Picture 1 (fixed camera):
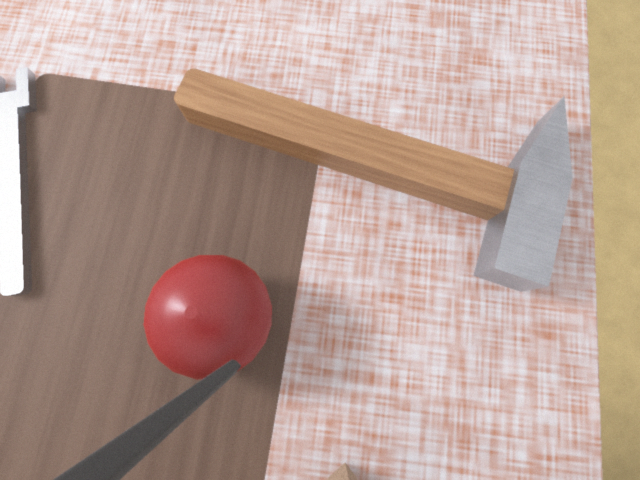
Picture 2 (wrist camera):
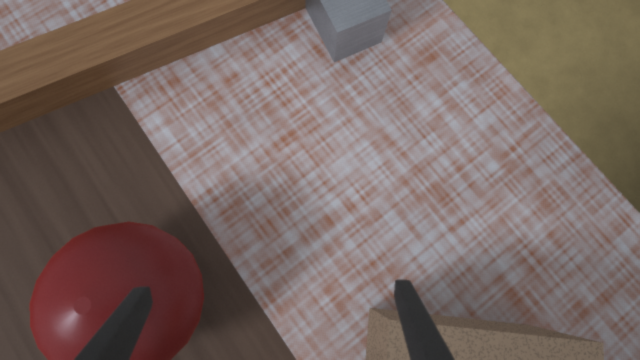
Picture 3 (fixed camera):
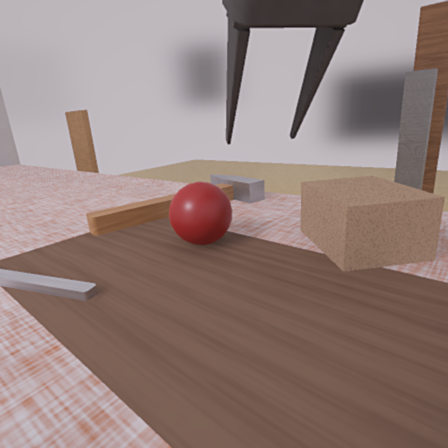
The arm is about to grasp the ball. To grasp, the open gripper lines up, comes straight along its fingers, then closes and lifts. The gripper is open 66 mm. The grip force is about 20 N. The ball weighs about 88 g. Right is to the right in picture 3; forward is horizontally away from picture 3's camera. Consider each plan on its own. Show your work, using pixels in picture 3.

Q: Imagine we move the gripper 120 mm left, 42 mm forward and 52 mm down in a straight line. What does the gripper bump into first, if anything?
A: Path of the gripper's tip: (260, 140) to (159, 188)
Height above the table: 101 mm to 49 mm
Nothing is in the way.
Answer: Nothing

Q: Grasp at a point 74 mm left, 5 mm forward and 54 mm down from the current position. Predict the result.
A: Open fingertips: (164, 197) and (223, 190)
Their height above the table: 47 mm
Way in: clear.
The fingers overlap it by 22 mm from their tips.
They meet a corner or a slope.
That's too steep for friction to hold.
Answer: It slips out as the fingers close.
